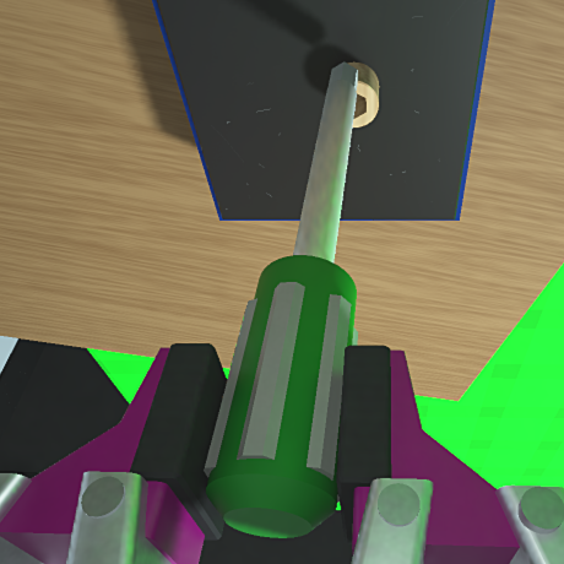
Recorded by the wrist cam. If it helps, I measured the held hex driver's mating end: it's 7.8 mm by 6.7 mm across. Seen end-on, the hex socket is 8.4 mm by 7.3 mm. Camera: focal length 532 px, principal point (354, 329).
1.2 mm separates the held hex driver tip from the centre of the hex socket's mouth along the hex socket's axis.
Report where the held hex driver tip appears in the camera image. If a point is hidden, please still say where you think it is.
(344, 75)
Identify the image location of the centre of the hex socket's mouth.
(353, 105)
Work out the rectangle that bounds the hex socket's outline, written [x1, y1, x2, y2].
[340, 92, 366, 118]
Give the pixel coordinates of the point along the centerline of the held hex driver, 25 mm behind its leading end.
(336, 126)
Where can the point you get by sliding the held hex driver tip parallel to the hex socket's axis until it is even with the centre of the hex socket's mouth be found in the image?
(345, 73)
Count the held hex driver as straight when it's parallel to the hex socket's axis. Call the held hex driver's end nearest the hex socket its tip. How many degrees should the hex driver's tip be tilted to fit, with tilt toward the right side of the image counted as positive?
-2°
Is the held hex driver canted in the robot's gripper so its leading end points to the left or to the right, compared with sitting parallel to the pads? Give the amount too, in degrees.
Right, 2°
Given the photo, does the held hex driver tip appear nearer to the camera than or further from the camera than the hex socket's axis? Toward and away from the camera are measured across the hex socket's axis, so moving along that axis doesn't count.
Nearer
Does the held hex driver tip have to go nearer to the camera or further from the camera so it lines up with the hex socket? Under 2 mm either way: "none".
Further
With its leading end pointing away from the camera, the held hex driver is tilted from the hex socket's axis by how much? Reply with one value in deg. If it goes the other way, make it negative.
1
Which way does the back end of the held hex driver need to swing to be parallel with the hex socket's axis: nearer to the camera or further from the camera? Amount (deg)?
Further, 1°
